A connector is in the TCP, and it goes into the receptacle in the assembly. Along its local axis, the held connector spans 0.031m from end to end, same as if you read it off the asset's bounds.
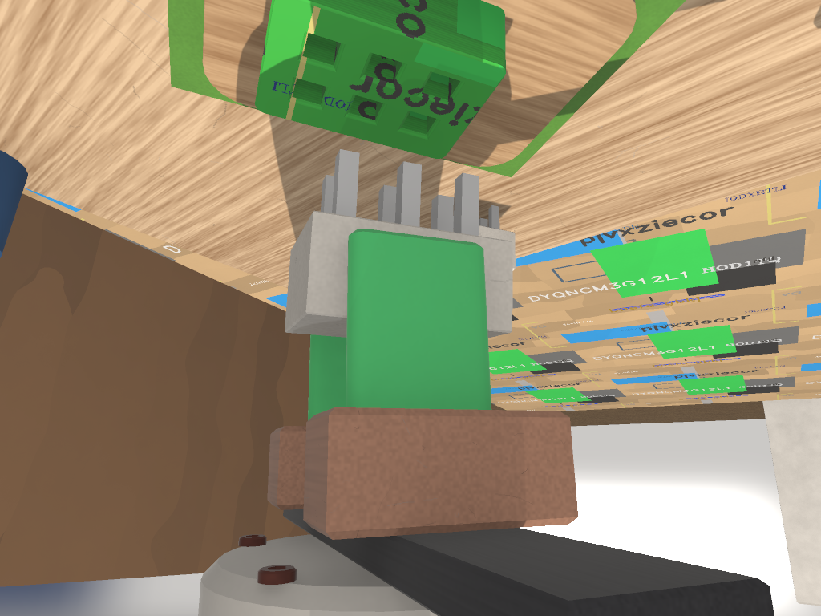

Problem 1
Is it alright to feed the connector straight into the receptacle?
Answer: Not yet. Tilt the connector's back end 10 degrees to the near side, pivoting on its leading end. Shift the connector 6 mm left and 5 mm to the near side. Then push it straight in.
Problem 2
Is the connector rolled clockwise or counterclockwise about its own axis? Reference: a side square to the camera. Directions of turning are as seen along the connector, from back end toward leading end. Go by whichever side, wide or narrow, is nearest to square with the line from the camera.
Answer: clockwise
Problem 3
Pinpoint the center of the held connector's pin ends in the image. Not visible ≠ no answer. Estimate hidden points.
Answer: (399, 178)
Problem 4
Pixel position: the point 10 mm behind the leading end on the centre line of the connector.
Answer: (397, 226)
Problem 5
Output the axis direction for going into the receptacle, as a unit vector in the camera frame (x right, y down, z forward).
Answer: [0.05, -0.94, 0.35]
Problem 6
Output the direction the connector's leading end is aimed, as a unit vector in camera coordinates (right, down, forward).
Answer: [0.04, -0.98, 0.18]
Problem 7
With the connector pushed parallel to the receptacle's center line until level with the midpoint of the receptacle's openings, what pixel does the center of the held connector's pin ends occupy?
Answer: (403, 110)
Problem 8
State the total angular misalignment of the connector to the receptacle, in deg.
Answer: 10 degrees
